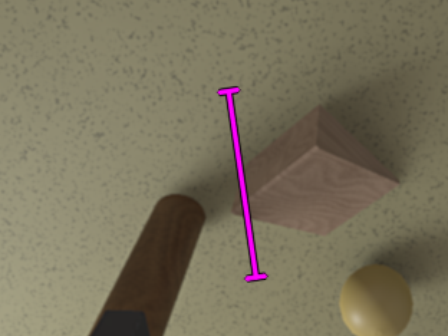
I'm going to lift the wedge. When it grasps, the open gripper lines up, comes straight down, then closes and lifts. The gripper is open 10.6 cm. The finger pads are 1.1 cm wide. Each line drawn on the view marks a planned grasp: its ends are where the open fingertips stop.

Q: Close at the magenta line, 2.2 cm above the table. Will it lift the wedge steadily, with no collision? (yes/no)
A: no
